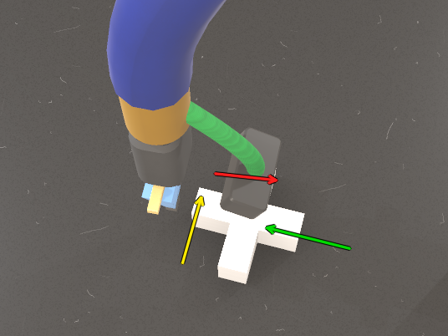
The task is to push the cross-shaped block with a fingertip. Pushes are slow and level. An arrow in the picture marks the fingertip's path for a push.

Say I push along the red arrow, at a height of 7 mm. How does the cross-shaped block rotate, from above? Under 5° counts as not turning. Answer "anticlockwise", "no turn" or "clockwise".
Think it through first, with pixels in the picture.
The push goes from (215, 173) to (276, 180).
In the picture, it goes mostly right.
The center of mass is at (247, 220).
The push's line passes above the center of mass.
Pushing right, above the center of mass, turns it clockwise.
Answer: clockwise
